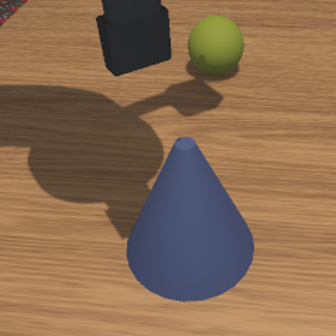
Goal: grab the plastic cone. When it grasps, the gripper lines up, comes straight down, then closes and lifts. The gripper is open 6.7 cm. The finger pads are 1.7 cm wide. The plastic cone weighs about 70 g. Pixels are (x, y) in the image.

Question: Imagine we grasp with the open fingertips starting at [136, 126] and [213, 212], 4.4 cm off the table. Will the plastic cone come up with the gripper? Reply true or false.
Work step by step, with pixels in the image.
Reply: Way in: clear.
The fingers overlap it by 2.1 cm from their tips.
Width at the pads: 2.4 cm
Once gripped, the pads press on it about 25° from head-on.
Weight: about 70 g
Center of mass: [189, 220], 0.1 cm horizontally from the middle of where it's gripped
The pads can hold that.
Answer: true
